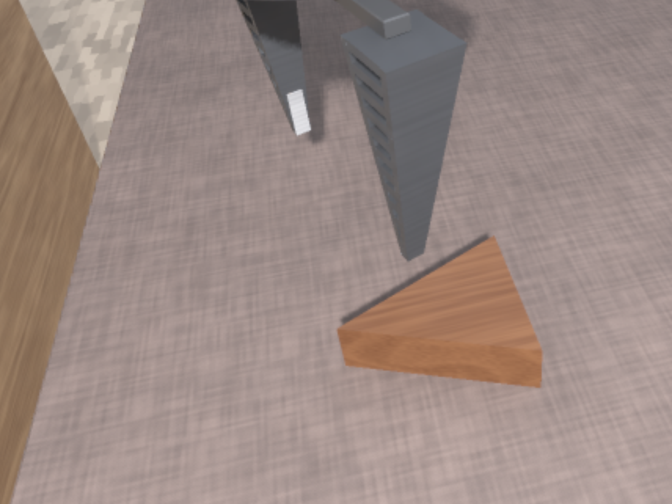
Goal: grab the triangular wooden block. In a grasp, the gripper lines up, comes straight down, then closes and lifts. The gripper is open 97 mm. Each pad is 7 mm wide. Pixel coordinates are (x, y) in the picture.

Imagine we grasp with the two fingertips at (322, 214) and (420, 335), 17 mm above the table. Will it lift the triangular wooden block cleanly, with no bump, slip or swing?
No.
